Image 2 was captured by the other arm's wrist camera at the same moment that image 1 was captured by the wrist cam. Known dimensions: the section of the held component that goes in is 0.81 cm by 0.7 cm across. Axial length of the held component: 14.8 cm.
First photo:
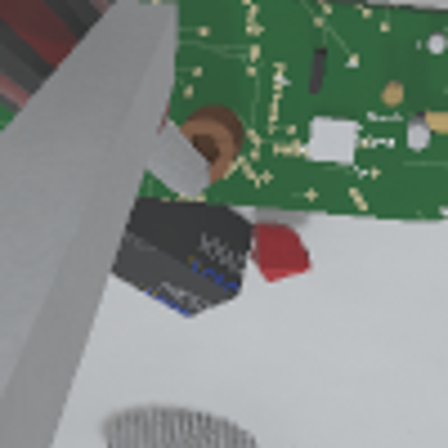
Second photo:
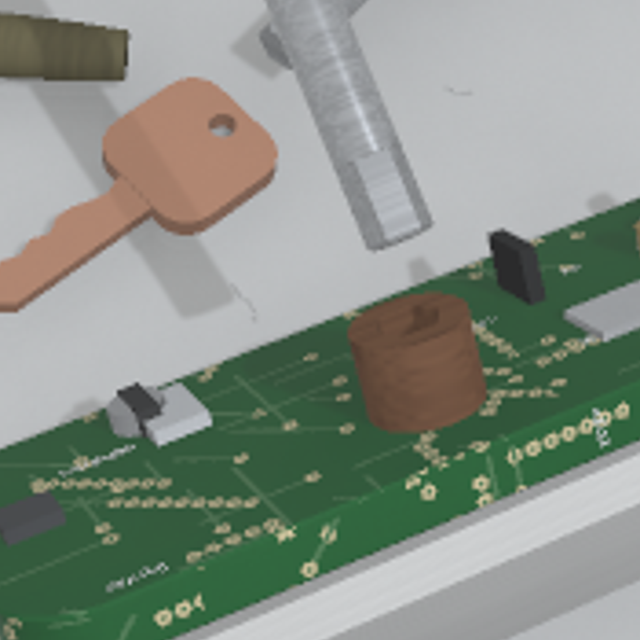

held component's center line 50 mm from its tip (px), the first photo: (146, 133)
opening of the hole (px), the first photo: (201, 151)
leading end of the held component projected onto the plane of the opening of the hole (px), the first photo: (204, 161)
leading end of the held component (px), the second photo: (402, 240)
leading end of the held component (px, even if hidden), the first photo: (192, 178)
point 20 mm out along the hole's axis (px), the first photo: (178, 184)
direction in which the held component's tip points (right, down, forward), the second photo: [0.37, 0.92, -0.11]
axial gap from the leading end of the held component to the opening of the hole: 10.4 mm

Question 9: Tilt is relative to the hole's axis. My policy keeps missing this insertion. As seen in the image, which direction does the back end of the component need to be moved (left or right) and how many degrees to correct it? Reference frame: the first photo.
Left, 3 degrees

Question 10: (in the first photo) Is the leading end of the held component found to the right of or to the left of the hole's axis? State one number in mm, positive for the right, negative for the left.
0.6

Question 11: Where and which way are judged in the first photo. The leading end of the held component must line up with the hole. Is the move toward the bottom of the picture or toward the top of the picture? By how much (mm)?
up, 2.1 mm

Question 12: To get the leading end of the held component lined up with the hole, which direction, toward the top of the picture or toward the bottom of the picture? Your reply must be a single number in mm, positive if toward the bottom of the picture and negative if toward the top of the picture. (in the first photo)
-2.1
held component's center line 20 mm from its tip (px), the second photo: (334, 77)
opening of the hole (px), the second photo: (407, 320)
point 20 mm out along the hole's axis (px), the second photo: (369, 160)
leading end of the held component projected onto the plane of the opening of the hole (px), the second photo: (421, 323)

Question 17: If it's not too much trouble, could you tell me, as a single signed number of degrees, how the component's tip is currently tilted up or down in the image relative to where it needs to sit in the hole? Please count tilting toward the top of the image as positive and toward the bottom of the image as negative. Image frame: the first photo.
-27°

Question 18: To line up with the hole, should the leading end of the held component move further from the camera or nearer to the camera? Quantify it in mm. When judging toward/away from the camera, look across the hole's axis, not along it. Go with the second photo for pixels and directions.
further, 1.6 mm

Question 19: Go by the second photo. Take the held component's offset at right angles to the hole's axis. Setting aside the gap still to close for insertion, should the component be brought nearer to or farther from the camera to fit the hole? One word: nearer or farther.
farther
